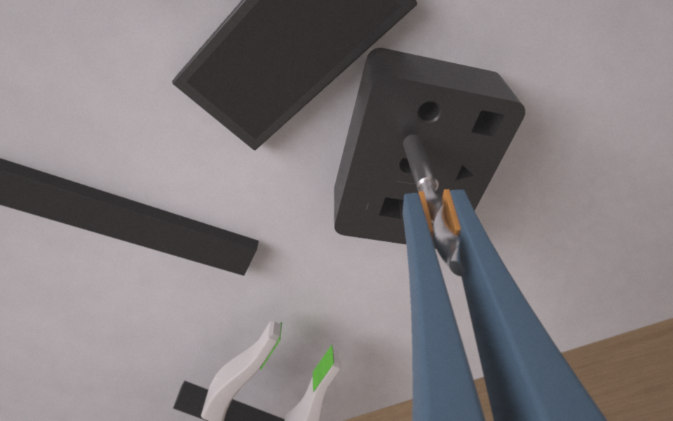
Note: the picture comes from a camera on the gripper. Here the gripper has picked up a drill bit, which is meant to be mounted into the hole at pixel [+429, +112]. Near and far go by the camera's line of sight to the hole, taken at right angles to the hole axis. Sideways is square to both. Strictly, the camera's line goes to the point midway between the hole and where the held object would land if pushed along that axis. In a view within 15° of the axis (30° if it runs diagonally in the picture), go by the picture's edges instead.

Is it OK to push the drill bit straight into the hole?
No. Move the drill bit 9.2 mm right and 7.4 mm towards the camera. Then guide it straight in.
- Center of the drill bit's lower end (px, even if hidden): [412, 141]
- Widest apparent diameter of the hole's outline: 21 px
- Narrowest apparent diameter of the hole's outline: 18 px
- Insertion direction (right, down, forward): [-0.01, -0.64, 0.77]
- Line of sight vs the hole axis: 29 degrees
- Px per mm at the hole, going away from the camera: 2.4
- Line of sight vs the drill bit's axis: 31 degrees
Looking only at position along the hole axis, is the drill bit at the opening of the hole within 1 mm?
No
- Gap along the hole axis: 3.2 mm
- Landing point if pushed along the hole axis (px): [410, 137]
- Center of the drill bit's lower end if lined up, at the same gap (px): [430, 116]
